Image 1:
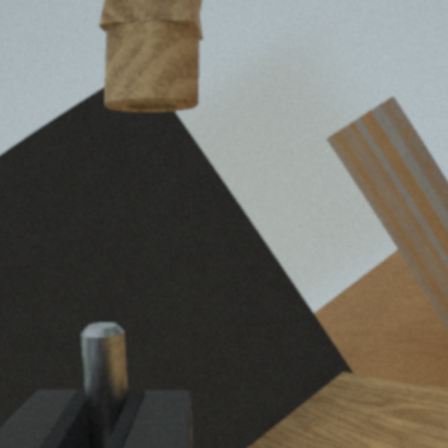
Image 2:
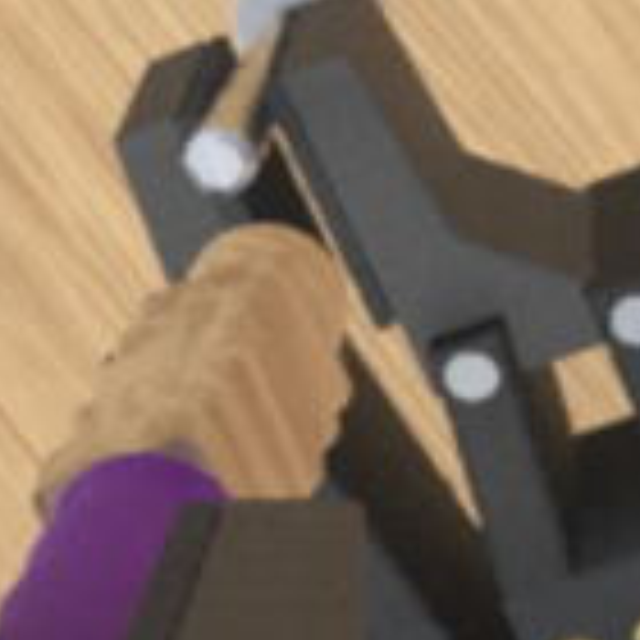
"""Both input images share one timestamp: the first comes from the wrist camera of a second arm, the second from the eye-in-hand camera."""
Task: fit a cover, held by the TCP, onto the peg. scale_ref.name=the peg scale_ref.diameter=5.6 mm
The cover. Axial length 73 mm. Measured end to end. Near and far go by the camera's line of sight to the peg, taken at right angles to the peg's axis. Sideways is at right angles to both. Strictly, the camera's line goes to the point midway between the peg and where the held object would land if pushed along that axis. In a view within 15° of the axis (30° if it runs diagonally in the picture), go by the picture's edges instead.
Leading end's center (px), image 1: (151, 106)
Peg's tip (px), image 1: (102, 325)
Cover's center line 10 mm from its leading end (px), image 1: (153, 24)
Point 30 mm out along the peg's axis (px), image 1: (94, 85)
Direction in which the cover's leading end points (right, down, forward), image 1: [-0.01, 0.97, 0.24]
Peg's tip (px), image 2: (218, 165)
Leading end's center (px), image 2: (268, 301)
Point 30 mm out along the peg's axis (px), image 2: (135, 314)
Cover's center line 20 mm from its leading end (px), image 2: (211, 418)
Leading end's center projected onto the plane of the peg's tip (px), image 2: (324, 169)
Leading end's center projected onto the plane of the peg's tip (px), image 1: (156, 330)
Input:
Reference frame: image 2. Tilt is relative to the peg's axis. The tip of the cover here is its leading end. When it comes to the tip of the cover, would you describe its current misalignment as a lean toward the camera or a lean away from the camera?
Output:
Away
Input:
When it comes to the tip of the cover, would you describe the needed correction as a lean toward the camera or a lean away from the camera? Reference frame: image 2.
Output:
Toward
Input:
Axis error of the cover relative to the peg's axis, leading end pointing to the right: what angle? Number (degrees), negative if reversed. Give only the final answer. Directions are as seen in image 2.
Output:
1
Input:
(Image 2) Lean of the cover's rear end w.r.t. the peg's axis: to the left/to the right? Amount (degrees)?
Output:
1 deg left
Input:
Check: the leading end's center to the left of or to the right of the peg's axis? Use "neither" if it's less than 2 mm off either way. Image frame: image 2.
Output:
Right
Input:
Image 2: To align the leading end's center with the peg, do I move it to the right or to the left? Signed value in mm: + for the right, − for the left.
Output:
-7.5
